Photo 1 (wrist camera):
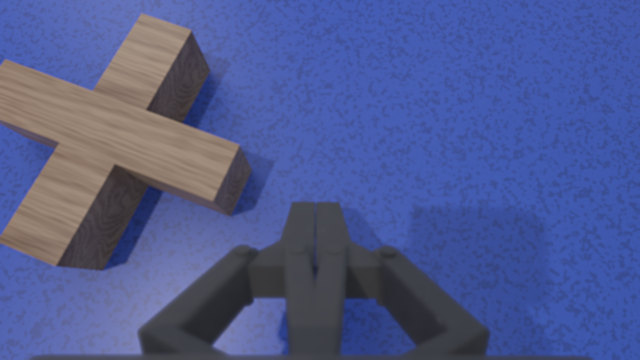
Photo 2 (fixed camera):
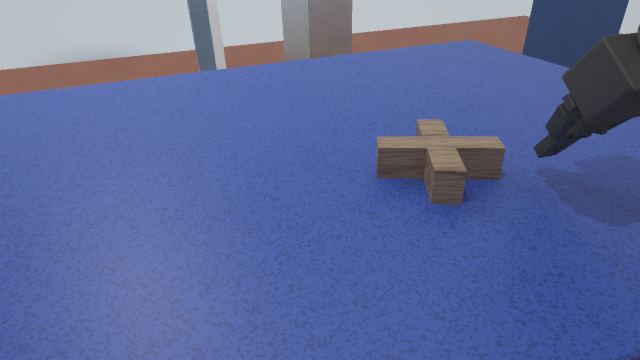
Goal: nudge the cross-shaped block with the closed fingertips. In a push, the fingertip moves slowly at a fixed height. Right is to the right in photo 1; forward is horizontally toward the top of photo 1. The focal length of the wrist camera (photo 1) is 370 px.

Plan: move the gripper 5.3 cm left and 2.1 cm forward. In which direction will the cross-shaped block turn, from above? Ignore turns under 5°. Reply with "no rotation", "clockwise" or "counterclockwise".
no rotation
